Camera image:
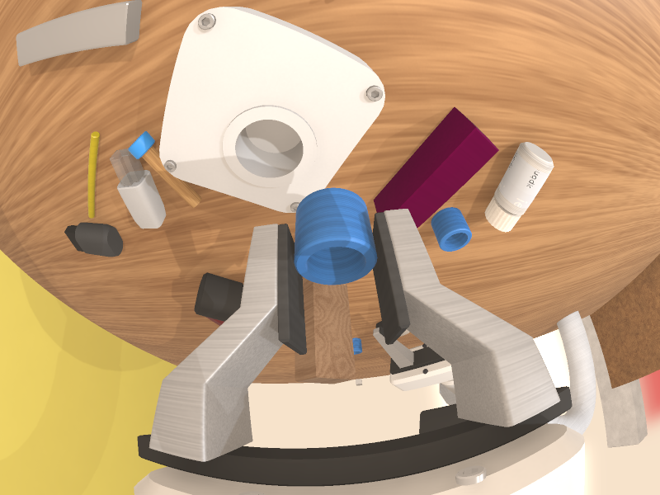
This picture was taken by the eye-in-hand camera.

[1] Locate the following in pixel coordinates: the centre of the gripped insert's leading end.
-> (331, 215)
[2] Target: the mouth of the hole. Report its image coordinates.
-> (268, 150)
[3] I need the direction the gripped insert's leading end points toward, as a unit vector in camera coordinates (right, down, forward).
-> [-0.06, -0.79, 0.61]
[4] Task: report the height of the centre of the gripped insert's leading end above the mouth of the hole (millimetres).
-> 23.2
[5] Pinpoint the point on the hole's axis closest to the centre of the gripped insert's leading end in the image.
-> (257, 197)
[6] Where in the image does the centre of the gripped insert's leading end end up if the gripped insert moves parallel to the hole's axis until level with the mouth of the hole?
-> (327, 167)
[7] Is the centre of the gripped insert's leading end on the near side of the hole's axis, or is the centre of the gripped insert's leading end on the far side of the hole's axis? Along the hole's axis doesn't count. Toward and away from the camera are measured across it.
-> far side
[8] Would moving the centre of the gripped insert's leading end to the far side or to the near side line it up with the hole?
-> near side
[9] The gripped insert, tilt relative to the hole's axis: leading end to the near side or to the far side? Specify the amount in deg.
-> 0°
